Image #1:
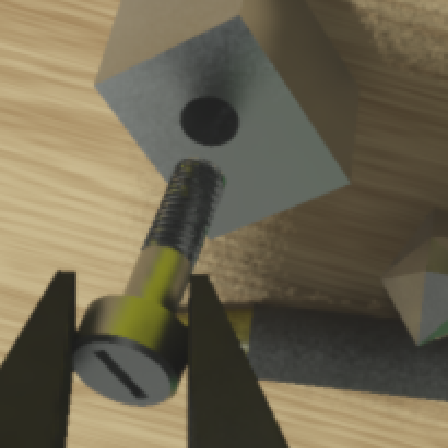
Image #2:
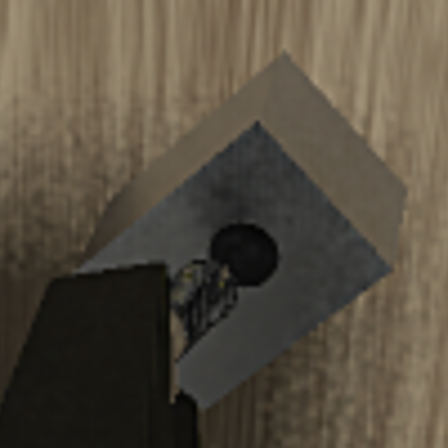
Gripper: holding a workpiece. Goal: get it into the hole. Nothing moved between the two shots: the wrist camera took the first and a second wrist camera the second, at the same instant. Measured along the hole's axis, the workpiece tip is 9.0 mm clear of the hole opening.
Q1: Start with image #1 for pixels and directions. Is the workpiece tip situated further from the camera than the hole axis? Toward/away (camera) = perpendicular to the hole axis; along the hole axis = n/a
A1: Yes
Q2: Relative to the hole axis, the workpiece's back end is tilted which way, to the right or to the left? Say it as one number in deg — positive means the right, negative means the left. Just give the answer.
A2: -7
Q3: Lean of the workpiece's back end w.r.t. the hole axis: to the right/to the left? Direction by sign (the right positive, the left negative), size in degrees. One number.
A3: -7
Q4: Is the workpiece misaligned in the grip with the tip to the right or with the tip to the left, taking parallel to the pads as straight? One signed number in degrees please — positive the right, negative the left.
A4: 16
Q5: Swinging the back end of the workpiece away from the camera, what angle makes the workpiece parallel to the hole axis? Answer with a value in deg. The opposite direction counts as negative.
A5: -11
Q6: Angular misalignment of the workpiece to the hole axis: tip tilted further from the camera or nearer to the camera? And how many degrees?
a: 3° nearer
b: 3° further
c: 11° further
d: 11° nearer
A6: d
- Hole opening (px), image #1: (209, 121)
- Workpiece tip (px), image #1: (200, 175)
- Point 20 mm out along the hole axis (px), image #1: (191, 205)
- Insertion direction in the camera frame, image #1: [0.14, -0.71, 0.69]
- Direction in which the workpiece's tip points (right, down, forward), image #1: [0.29, -0.79, 0.54]
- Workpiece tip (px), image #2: (207, 289)
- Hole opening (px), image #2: (243, 255)
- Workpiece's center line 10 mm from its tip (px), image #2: (176, 315)
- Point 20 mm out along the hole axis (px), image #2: (218, 329)
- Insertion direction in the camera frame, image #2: [0.18, -0.51, 0.84]
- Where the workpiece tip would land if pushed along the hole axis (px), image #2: (219, 257)
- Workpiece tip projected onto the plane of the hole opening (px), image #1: (208, 139)
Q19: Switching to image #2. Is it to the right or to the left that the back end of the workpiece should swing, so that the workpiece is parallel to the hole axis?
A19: Right
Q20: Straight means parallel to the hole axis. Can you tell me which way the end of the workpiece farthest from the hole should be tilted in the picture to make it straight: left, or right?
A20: Right
